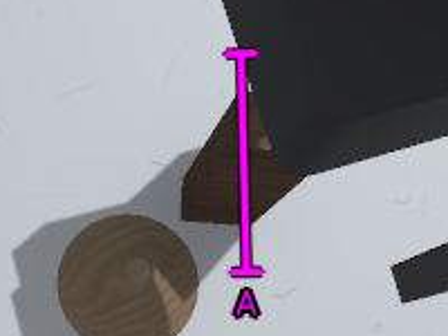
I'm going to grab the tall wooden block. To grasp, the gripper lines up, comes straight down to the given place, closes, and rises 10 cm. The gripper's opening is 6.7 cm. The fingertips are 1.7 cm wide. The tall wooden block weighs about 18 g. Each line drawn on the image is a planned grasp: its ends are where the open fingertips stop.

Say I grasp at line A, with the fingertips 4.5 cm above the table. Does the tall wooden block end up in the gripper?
Yes
